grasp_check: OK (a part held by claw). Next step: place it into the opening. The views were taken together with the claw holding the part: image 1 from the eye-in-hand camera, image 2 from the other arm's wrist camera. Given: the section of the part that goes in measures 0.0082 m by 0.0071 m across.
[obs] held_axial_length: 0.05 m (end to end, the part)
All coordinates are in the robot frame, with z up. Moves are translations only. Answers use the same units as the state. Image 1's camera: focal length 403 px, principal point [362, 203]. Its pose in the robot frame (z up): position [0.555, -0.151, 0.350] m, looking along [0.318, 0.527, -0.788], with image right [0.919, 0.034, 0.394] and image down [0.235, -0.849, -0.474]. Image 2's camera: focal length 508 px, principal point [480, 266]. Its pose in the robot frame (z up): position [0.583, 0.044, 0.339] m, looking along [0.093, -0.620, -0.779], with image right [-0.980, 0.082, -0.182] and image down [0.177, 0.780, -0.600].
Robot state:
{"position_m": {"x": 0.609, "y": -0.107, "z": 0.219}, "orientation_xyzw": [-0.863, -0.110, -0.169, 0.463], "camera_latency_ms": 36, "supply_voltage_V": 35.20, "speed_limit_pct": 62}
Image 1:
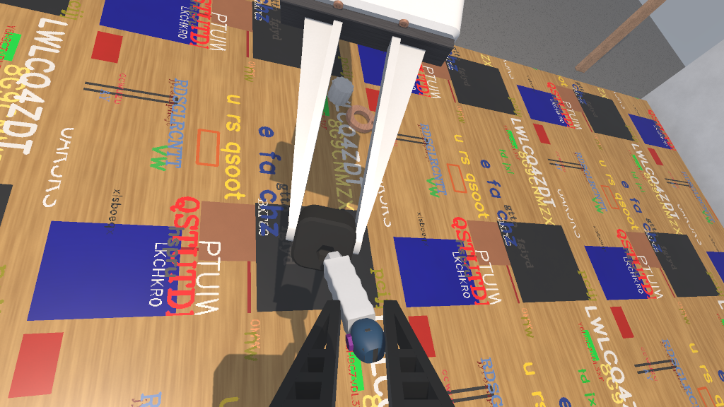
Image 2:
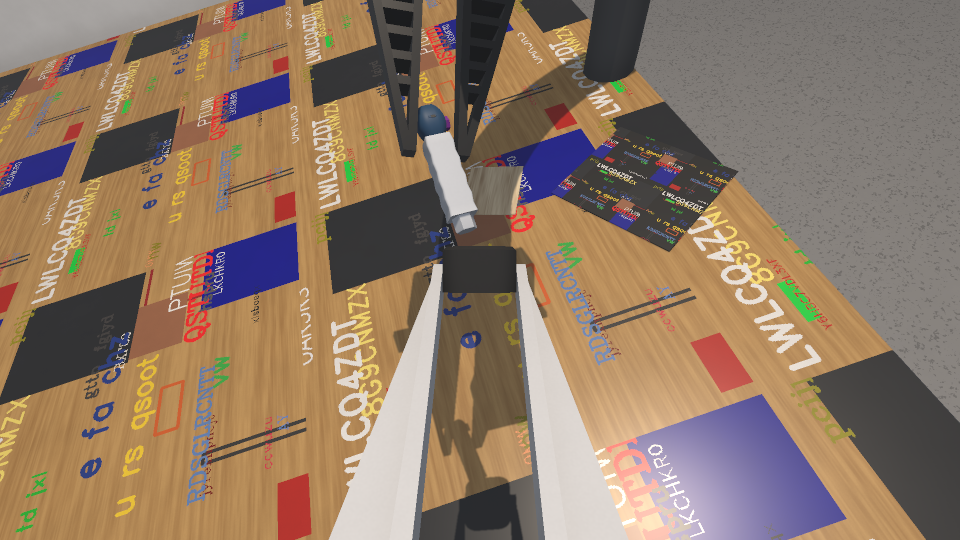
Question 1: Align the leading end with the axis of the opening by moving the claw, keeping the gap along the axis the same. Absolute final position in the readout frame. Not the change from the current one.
{"x": 0.606, "y": -0.108, "z": 0.217}

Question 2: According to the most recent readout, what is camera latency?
36 ms
